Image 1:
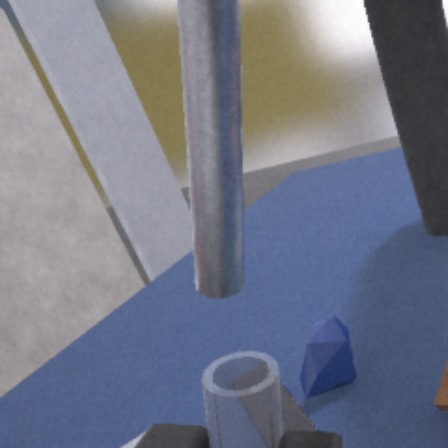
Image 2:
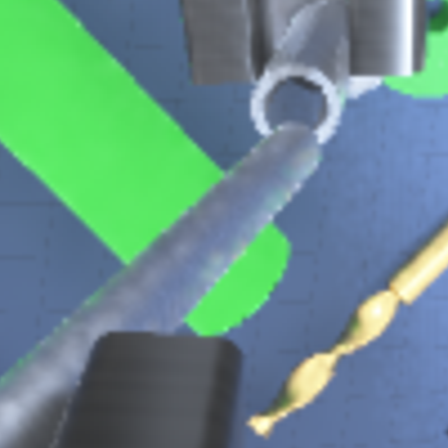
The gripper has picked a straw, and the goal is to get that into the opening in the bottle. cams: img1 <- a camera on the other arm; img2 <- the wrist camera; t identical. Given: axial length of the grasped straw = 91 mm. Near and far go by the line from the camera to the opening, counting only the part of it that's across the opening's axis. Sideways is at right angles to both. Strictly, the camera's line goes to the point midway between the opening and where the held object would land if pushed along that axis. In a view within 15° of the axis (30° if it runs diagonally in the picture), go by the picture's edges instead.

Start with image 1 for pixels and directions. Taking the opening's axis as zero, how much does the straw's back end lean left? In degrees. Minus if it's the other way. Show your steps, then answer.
Tip at [220, 284]
30 mm back along its center line: [211, 68]
If it were straight, that would be at [198, 60]
The difference has a component of 13.0 px right
At about 9.23 px/mm, that's 13.0 / 9.23 = 1.4 mm
Its back end leans asin(1.4 / 30) = 3° that way, so its tip points left
Answer: -3
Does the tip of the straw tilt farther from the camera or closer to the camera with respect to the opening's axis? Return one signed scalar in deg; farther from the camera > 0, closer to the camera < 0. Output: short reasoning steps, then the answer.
If it were straight, the straw would be seen about 63° from end-on
It's seen about 55° from end-on
Its back end leans 63 - 55 = 8° closer to the camera, so its tip points farther from the camera
Answer: 8
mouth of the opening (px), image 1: [241, 372]
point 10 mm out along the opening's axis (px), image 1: [235, 314]
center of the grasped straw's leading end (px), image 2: [293, 150]
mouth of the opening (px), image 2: [295, 107]
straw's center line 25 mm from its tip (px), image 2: [227, 218]
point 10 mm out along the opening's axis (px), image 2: [283, 136]
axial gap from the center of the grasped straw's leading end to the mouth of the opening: 14.5 mm
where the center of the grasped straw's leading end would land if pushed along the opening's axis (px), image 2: [310, 107]
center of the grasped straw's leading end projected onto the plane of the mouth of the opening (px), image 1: [229, 371]
